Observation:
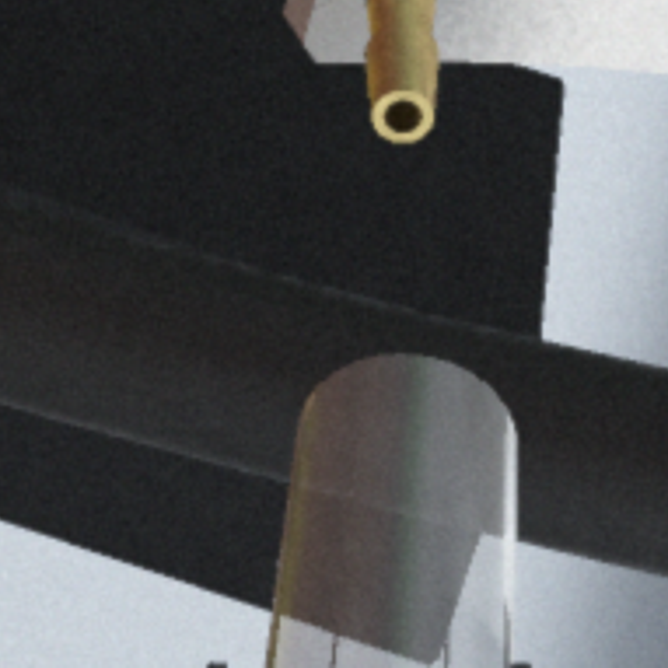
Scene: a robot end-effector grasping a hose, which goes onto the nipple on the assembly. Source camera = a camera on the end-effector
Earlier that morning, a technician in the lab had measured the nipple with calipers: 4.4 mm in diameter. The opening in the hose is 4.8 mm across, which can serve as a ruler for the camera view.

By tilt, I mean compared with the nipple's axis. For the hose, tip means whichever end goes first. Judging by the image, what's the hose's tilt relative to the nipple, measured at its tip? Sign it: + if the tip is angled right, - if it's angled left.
4°

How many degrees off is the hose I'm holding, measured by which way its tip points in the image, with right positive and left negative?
4°

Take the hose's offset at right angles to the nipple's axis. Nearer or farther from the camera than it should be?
farther

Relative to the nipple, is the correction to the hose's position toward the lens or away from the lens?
Toward the lens

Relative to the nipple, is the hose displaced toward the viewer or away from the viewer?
Away from the viewer
